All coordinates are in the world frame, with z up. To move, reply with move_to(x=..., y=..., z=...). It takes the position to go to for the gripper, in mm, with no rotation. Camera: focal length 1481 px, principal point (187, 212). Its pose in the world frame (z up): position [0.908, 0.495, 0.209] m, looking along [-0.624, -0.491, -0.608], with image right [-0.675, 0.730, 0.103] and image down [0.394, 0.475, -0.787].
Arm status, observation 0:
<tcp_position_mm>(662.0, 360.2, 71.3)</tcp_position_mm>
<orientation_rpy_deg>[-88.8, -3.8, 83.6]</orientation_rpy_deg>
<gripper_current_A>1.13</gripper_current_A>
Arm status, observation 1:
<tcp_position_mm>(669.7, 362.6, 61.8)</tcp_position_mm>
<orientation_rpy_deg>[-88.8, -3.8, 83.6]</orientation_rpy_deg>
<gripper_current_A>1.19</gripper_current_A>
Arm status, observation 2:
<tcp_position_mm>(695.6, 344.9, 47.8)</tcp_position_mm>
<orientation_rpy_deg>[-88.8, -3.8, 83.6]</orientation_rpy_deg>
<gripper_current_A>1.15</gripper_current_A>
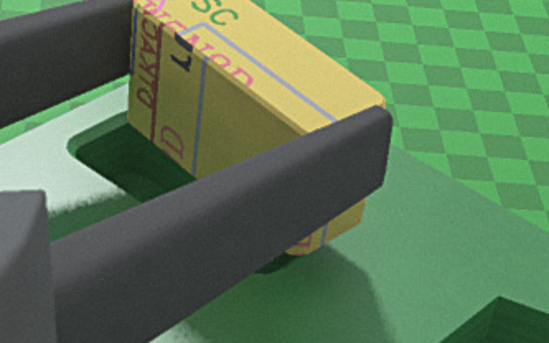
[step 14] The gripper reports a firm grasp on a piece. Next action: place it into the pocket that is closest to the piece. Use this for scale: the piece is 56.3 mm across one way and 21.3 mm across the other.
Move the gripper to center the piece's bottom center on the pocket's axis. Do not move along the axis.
move_to(x=699.6, y=336.5, z=47.8)
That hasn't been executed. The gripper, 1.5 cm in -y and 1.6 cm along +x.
move_to(x=711.6, y=329.9, z=47.8)
